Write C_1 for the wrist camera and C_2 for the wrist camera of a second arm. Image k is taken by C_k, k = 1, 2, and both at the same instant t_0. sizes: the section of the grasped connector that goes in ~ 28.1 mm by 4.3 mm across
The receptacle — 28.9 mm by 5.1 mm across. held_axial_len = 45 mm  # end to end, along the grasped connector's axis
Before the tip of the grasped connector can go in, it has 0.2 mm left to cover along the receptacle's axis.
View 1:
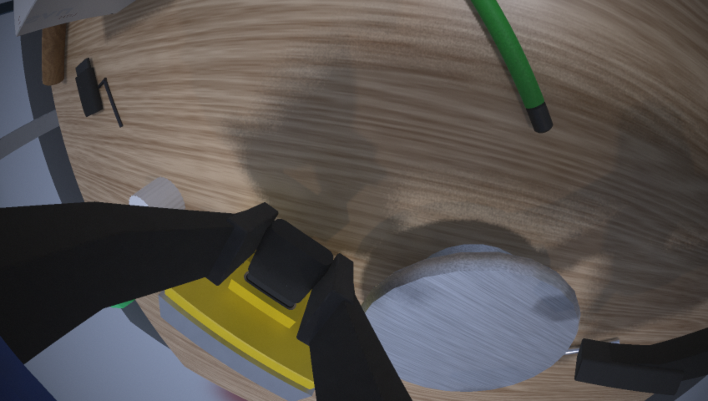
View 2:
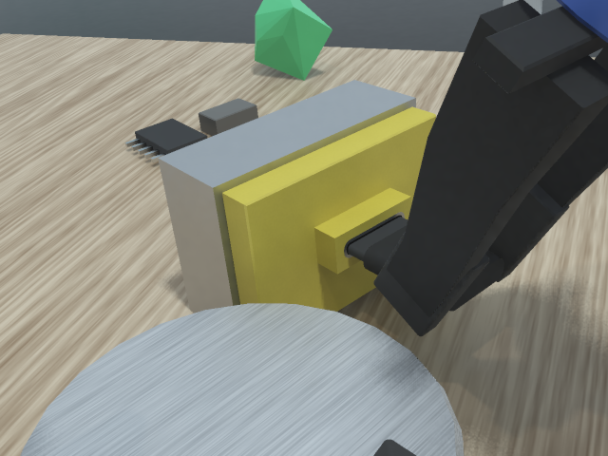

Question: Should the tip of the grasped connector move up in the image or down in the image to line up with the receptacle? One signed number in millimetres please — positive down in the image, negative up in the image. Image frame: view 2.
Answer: 0
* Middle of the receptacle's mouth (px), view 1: [270, 290]
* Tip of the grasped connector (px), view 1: [270, 290]
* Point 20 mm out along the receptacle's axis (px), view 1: [282, 272]
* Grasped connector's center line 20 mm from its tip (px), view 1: [282, 272]
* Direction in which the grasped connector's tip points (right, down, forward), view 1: [-0.49, 0.65, 0.58]
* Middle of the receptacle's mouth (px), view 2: [375, 234]
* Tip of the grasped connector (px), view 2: [375, 235]
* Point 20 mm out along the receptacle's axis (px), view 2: [416, 254]
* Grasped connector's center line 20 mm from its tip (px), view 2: [417, 255]
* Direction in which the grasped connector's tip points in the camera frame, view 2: [-0.65, -0.34, 0.68]
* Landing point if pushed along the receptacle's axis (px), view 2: [375, 234]
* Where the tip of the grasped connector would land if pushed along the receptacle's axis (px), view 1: [270, 290]
